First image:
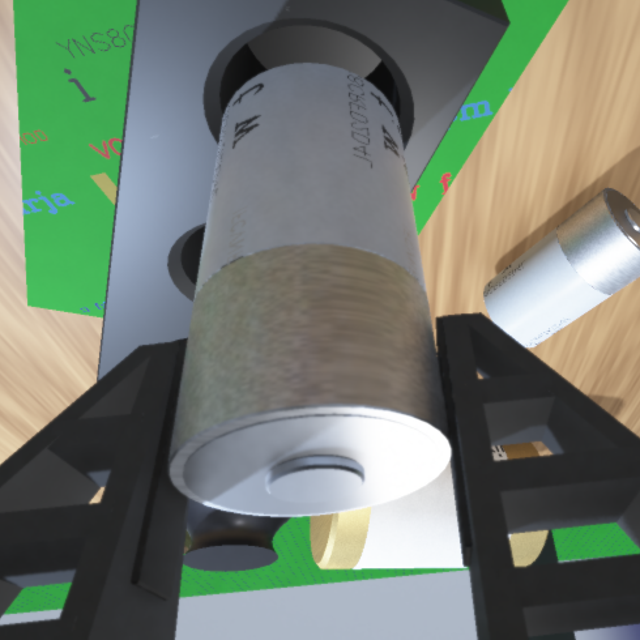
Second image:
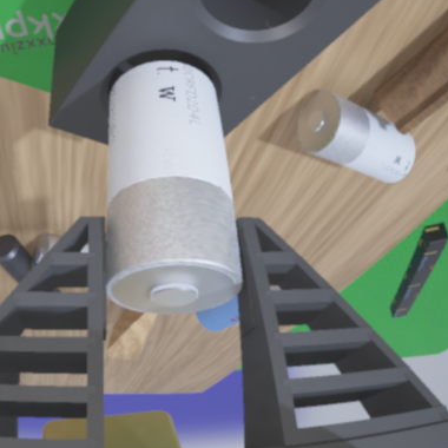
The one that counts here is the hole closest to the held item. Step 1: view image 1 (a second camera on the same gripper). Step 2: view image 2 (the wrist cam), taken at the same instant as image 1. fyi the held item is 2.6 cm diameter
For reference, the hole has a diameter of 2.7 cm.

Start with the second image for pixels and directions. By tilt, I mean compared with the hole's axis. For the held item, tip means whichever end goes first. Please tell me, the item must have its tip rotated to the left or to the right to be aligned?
To the left.
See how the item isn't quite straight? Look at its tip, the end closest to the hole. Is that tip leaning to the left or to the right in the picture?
Right
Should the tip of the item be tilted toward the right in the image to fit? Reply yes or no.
no
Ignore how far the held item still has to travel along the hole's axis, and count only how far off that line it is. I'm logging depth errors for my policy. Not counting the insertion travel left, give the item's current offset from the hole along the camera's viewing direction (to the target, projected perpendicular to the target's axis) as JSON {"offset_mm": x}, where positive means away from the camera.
{"offset_mm": -2}
